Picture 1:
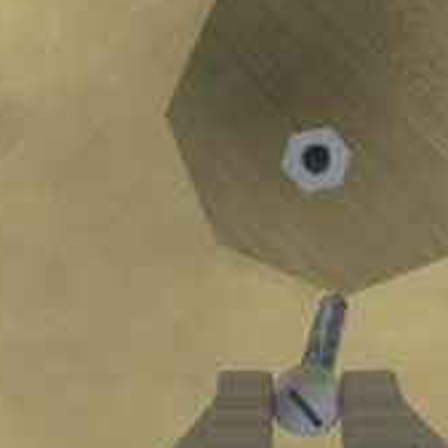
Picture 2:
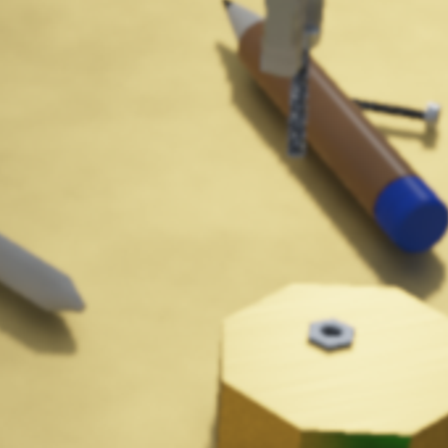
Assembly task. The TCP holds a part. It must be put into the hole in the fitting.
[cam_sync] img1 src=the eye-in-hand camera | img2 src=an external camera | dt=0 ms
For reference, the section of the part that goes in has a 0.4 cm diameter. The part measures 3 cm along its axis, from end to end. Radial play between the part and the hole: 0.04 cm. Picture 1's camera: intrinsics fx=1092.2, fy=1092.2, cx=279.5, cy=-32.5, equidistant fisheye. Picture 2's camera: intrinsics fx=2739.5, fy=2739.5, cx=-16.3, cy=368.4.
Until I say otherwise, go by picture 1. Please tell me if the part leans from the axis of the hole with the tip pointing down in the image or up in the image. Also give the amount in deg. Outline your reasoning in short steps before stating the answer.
Tip at (333, 306)
20 mm back along its center line: (316, 370)
If it were straight, that would be at (342, 358)
The difference has a component of 11.9 px down in the image
At about 7.95 px/mm, that's 11.9 / 7.95 = 1.5 mm
Its back end leans asin(1.5 / 20) = 4° that way, so its tip points up in the image
Answer: Up, 4°
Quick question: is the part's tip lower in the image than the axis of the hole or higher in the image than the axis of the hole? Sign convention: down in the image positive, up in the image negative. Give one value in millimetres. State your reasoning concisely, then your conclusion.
Tip at (333, 306), hole at (316, 159)
Gap along the axis ≈ 44.6 mm
Pushed straight in, it lands at (321, 228)
Its miss has a component of 69.4 px down in the image
Scale that way ≈ 5.67 px/mm
Offset = 69.4 / 5.67 = 12.2 mm
Answer: 12.2
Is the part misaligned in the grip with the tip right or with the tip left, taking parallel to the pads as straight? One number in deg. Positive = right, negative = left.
8
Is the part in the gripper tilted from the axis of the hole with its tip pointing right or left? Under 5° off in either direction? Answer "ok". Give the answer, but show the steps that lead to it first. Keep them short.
Tip at (333, 306)
20 mm back along its center line: (316, 370)
If it were straight, that would be at (342, 358)
The difference has a component of 25.6 px left
At about 8.68 px/mm, that's 25.6 / 8.68 = 2.9 mm
Its back end leans asin(2.9 / 20) = 8° that way, so its tip points right
Answer: Right
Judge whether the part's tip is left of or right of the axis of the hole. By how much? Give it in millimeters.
Right, 0.8 mm
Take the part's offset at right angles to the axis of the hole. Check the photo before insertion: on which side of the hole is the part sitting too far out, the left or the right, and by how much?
The right, 0.8 mm
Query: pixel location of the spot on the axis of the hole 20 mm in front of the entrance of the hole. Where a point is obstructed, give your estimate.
(321, 181)
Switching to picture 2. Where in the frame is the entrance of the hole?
(331, 330)
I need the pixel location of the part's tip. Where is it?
(295, 155)
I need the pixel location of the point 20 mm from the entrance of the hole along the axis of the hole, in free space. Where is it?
(339, 258)
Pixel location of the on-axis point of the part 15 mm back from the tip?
(299, 92)
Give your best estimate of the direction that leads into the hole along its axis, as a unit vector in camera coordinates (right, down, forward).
[-0.01, 0.82, 0.57]
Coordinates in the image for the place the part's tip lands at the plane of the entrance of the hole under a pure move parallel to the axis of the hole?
(280, 319)
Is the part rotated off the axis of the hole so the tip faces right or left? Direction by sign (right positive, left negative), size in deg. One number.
2
